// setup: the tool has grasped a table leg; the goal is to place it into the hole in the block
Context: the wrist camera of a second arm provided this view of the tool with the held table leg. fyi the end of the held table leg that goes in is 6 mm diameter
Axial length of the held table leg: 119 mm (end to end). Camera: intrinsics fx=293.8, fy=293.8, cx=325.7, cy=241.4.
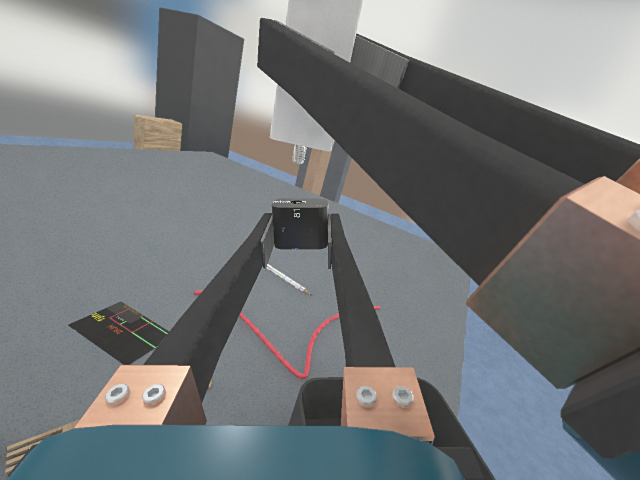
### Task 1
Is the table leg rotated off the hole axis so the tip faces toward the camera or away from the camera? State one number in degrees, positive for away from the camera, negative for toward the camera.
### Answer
21
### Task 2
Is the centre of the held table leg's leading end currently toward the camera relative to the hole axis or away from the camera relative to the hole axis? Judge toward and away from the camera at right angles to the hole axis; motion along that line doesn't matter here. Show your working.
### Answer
Tip at (298, 161), hole at (296, 202)
Gap along the axis ≈ 22.9 mm
Pushed straight in, it lands at (299, 205)
Its miss has a component of 3.8 px toward the camera
Scale that way ≈ 0.51 px/mm
Offset = 3.8 / 0.51 = 7.5 mm
Final answer: toward
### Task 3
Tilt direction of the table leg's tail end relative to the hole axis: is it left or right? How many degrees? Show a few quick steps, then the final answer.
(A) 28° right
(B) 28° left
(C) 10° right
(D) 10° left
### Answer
Tip at (298, 161)
50 mm back along its center line: (318, 44)
If it were straight, that would be at (294, 41)
The difference has a component of 22.3 px right
At about 2.46 px/mm, that's 22.3 / 2.46 = 9.1 mm
Its tail end leans asin(9.1 / 50) = 10° that way, so its tip points left
Final answer: C
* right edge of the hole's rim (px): (302, 202)
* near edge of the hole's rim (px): (296, 203)
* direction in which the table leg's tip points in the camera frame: [-0.22, 0.71, 0.66]
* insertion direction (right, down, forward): [-0.01, 0.92, 0.39]
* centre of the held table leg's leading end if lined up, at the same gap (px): (295, 159)
